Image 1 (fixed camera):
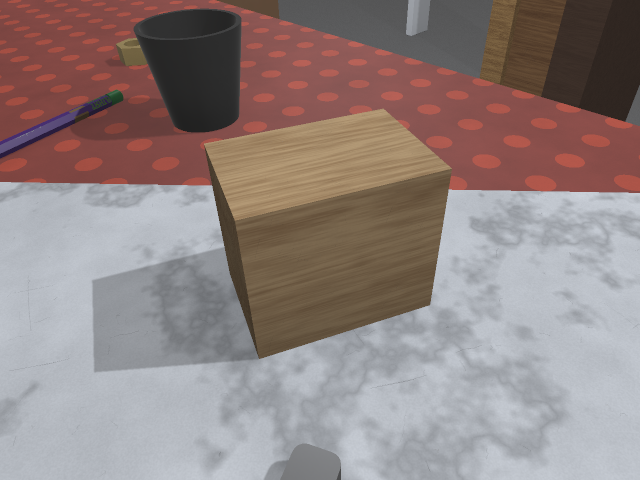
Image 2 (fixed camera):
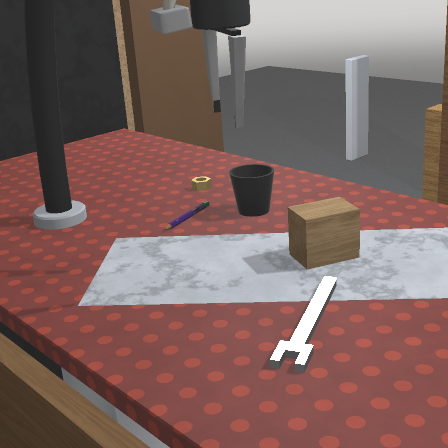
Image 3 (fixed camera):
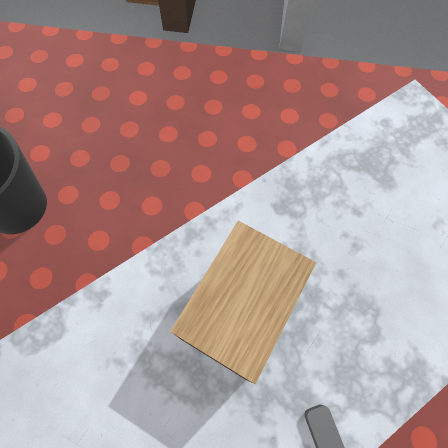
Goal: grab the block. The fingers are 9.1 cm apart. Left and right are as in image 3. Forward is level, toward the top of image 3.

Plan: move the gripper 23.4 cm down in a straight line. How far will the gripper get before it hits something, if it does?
About 21.8 cm
